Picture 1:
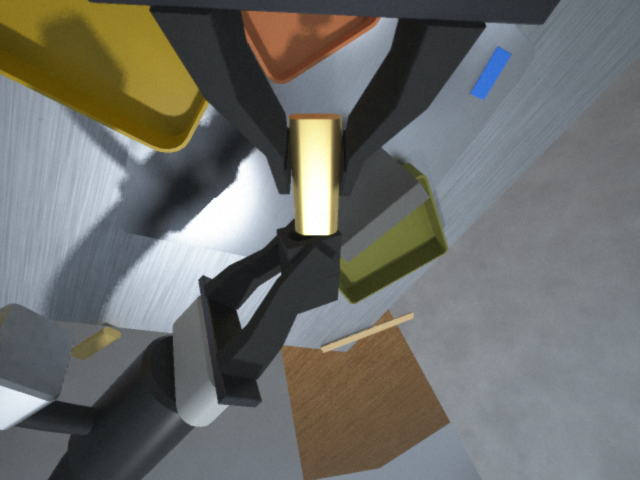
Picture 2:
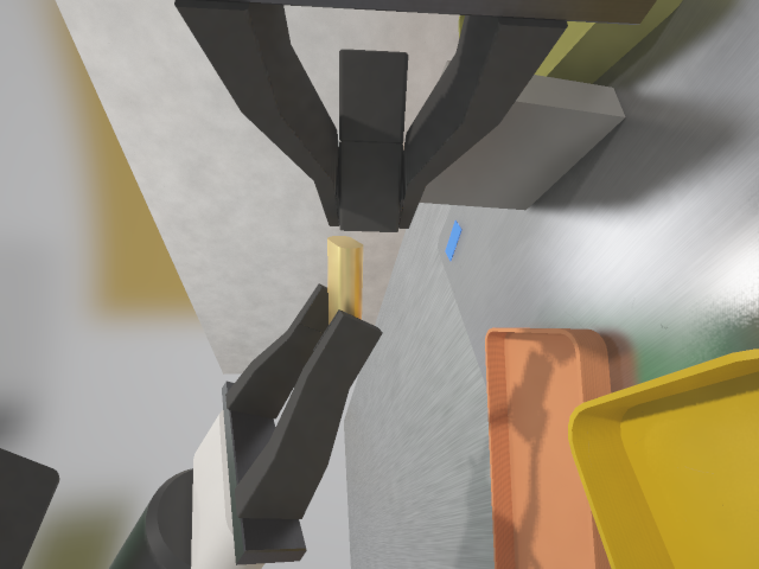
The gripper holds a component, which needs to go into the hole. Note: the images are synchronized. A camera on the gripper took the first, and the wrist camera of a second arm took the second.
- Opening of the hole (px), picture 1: (308, 231)
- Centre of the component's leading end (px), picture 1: (316, 228)
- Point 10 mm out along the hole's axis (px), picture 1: (308, 216)
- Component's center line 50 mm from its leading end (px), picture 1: (315, 128)
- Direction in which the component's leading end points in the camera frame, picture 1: [0.00, 0.80, 0.59]
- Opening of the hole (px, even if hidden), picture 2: (369, 223)
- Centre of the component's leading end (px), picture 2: (344, 241)
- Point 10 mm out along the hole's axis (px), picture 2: (368, 248)
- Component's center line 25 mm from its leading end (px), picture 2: (344, 299)
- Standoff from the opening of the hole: 7.8 mm
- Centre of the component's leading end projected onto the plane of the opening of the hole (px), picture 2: (344, 222)
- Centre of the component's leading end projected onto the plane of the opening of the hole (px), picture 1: (316, 240)
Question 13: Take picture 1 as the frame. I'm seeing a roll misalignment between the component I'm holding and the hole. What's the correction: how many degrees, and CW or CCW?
24.5° CCW
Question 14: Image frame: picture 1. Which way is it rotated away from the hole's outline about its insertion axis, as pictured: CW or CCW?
CW
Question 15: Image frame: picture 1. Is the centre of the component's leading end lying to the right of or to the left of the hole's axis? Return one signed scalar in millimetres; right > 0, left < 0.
4.2
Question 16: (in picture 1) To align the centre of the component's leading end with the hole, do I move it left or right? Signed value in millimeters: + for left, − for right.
4.2
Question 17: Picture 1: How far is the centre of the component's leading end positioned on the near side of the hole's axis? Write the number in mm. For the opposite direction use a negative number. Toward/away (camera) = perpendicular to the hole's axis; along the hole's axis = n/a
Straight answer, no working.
8.5
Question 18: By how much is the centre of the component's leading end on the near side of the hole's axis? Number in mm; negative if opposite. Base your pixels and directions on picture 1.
8.5
